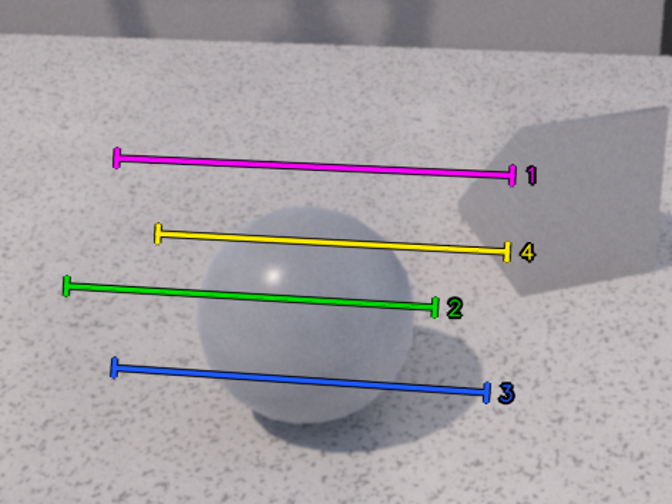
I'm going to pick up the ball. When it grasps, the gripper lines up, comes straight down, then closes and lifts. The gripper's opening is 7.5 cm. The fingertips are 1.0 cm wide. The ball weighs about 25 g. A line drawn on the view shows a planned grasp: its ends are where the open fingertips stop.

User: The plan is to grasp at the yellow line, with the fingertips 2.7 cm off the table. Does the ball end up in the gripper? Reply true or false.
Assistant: false
